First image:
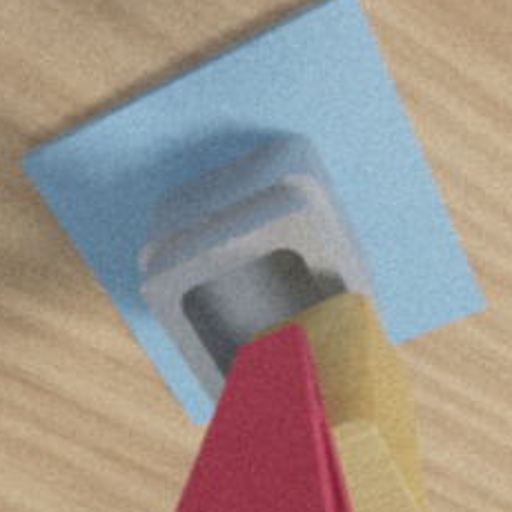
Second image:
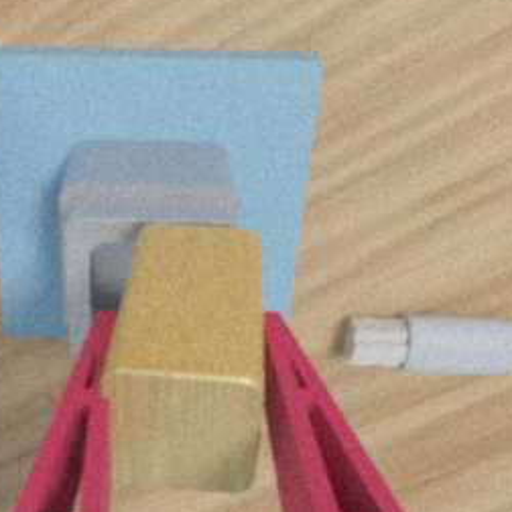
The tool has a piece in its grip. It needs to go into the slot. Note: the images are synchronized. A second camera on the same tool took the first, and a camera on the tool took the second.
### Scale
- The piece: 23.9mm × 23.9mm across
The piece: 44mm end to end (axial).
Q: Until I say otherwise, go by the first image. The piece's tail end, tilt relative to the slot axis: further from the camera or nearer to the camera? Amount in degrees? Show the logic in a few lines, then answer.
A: If it were straight, the piece would be seen about 33° from end-on
It's seen about 27° from end-on
Its tail end leans 33 - 27 = 6° nearer to the camera, so its tip points further from the camera
So: nearer, 6°
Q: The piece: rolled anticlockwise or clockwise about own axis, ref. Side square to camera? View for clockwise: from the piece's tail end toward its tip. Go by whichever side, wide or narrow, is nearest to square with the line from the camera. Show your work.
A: Across its tip, its midline runs from (274, 387) to (387, 340)
Square to the camera, that would run from (268, 361) to (392, 367)
So it's rolled about 28° anticlockwise
So: anticlockwise
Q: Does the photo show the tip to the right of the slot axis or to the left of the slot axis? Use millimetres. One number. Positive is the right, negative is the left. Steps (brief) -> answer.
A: Tip at (330, 364), slot at (263, 322)
Gap along the axis ≈ 7.4 mm
Pushed straight in, it lands at (327, 343)
Its miss has a component of 63.0 px to the right
Scale that way ≈ 5.25 px/mm
Offset = 63.0 / 5.25 = 12.0 mm
So: 12.0
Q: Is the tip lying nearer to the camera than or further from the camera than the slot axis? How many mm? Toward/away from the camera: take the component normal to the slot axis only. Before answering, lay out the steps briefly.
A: The first image: tip at (330, 364), slot at (263, 322)
The second image: tip at (198, 276), slot at (148, 294)
Let g be the gap along the axis, d the offset away from the first image's camera, and s the offset to the right in the first image
s ≈ 12.0 mm
In the first image it looks 7.6 mm out along the axis: 0.49 g + 0.87 d - 0.07 s = 7.6
In the second image it looks 9.9 mm across the axis (right is positive): 0.91 d + 0.41 s = 9.9
Solving: g = 7.5 mm, d = 5.5 mm
So: further, 5.5 mm
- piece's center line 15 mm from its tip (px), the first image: (328, 404)
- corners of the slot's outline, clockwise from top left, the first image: (172, 296), (294, 240), (350, 348), (235, 396)
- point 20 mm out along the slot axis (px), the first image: (262, 381)
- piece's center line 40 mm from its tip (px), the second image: (181, 416)
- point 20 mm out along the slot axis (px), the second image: (148, 350)
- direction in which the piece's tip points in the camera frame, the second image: [0.12, -0.53, 0.84]
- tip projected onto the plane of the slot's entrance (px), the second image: (196, 258)
